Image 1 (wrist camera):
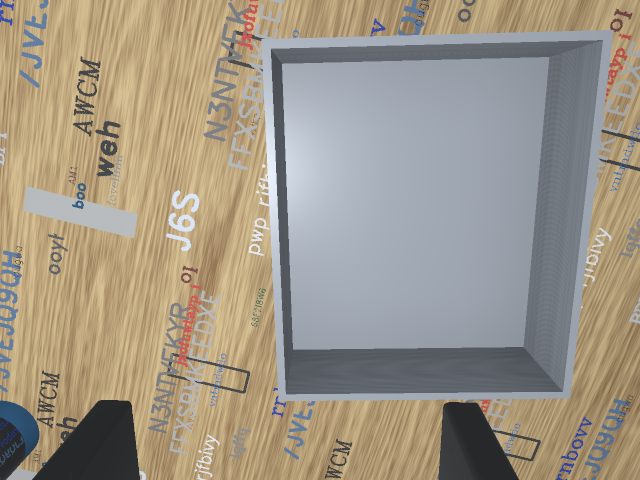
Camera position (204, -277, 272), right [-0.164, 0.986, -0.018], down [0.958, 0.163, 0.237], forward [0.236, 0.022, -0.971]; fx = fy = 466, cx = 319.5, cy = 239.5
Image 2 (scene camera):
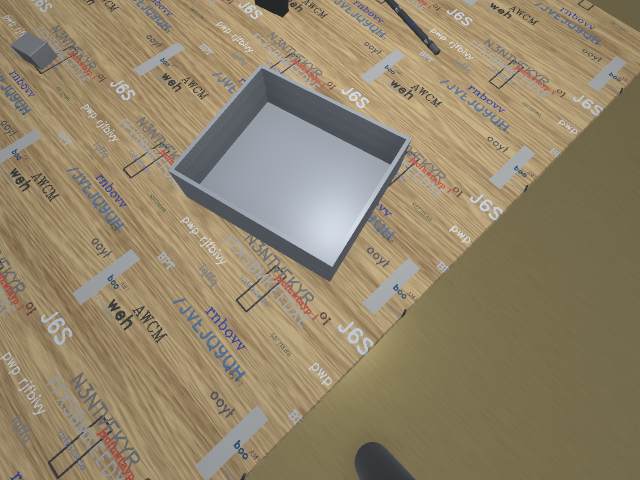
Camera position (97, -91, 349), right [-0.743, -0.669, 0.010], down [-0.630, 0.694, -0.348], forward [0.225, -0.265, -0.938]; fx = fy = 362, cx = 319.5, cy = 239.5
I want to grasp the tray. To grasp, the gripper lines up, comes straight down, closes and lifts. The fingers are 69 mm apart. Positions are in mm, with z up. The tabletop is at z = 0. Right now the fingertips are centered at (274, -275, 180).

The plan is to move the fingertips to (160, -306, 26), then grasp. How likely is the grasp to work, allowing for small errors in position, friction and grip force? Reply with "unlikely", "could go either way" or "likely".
unlikely

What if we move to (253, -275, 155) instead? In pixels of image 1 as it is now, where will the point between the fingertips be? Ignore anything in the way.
(307, 311)

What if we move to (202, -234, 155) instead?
(505, 147)

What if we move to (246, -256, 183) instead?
(392, 350)

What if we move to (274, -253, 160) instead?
(373, 407)

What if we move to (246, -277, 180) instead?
(297, 329)

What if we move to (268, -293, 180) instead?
(209, 407)
